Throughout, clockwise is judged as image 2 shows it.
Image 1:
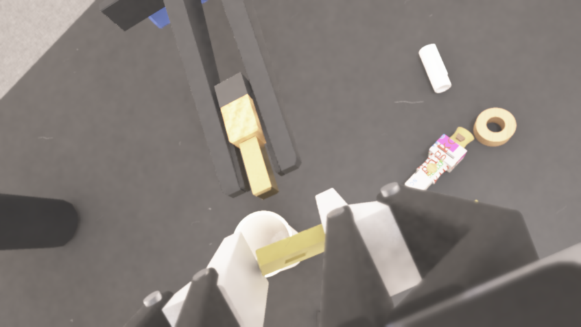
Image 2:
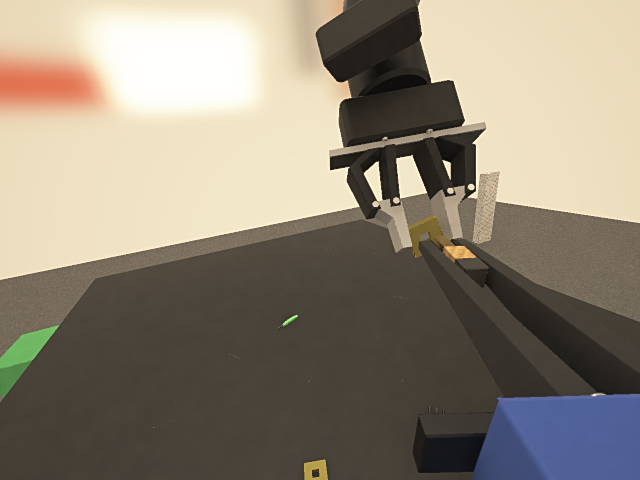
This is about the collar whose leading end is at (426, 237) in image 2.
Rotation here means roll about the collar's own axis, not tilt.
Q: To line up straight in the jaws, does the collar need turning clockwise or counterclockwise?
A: Clockwise
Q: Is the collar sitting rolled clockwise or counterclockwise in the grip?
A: Counterclockwise
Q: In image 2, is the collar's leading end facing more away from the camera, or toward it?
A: Toward
